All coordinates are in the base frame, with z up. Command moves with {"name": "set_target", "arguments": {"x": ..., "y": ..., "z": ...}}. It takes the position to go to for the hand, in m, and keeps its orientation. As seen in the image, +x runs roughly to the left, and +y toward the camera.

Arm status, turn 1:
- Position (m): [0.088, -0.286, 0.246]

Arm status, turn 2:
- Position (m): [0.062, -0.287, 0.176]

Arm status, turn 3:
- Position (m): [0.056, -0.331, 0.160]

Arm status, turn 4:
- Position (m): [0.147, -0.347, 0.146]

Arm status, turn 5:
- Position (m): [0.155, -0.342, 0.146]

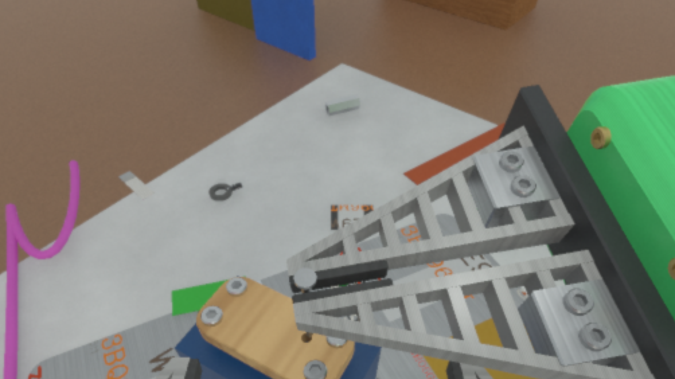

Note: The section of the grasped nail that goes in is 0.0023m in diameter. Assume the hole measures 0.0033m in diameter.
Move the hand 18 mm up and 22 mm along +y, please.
{"name": "set_target", "arguments": {"x": 0.155, "y": -0.320, "z": 0.164}}
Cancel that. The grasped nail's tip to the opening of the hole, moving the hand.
{"name": "set_target", "arguments": {"x": 0.156, "y": -0.342, "z": 0.146}}
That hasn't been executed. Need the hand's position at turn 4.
[0.147, -0.347, 0.146]
